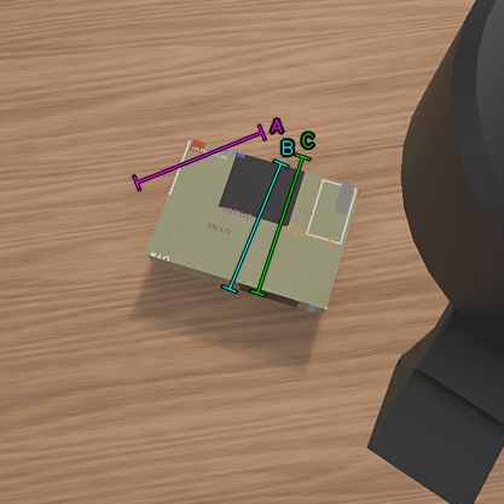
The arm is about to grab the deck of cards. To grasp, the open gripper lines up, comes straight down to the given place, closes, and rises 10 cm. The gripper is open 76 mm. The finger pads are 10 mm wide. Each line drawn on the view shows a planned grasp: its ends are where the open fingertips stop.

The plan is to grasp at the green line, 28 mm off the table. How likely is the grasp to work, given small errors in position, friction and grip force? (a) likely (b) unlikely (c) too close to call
b
